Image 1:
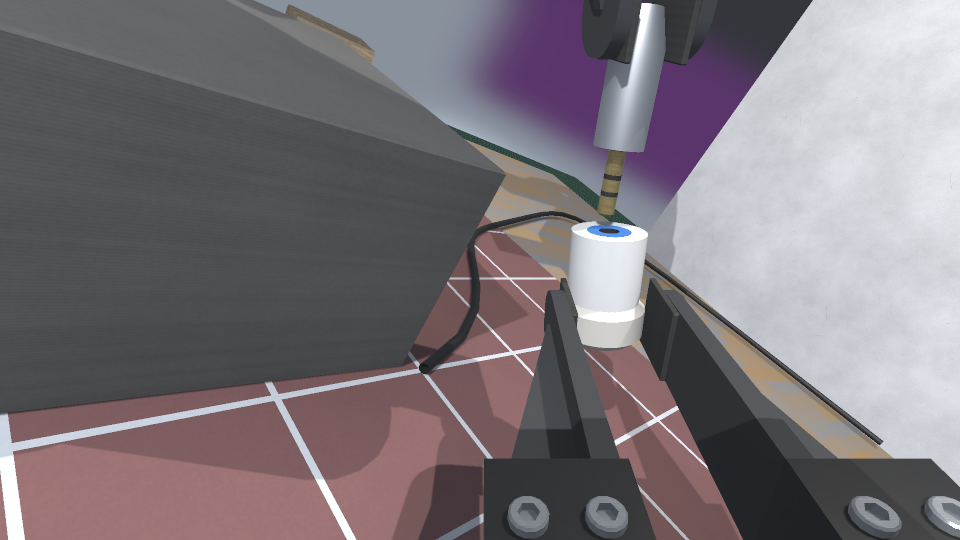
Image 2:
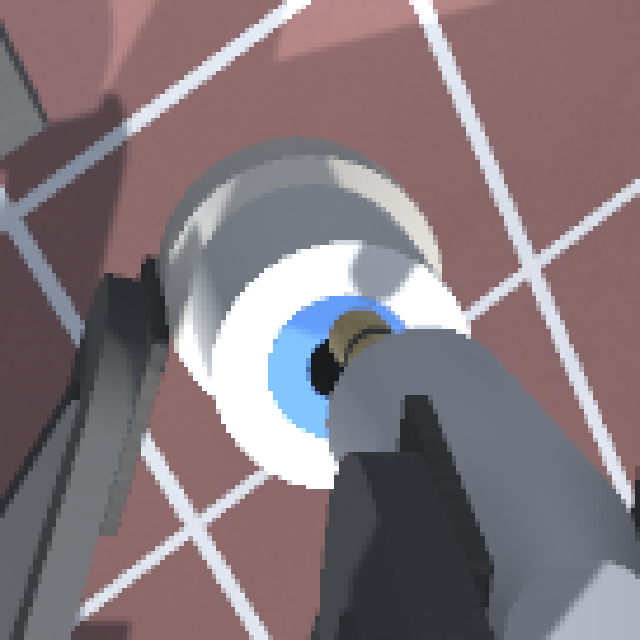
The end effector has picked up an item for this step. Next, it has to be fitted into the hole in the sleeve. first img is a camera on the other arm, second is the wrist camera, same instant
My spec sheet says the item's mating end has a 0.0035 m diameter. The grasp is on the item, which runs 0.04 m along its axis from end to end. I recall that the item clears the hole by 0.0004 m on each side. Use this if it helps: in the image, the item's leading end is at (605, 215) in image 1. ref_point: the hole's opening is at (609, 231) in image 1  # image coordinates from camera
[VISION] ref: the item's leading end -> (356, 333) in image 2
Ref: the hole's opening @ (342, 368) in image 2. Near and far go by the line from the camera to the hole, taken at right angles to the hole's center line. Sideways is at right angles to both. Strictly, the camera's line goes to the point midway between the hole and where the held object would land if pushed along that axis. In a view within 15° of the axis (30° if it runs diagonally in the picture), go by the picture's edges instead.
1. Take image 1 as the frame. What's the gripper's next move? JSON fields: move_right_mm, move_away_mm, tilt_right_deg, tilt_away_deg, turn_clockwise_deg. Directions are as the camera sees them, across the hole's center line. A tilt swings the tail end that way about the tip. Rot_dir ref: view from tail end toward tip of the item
{"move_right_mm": 1.2, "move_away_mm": -2.8, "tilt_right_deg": -5, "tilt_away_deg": -1, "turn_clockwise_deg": 0}
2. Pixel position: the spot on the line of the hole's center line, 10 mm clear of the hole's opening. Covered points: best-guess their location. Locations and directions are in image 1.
(614, 183)
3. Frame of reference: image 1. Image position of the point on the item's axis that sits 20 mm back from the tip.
(624, 117)
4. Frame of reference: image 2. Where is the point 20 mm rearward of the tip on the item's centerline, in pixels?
(451, 459)
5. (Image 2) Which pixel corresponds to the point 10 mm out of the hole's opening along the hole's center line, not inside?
(370, 422)
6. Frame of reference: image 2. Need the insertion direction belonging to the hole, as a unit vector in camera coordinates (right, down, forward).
[0.00, -0.31, 0.95]
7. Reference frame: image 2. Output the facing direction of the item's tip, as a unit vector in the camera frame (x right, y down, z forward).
[-0.08, -0.34, 0.94]
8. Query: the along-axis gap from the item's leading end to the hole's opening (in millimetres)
2.7
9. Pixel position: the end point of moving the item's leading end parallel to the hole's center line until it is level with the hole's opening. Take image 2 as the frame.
(349, 320)
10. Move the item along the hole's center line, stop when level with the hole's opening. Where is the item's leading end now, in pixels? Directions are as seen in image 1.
(603, 227)
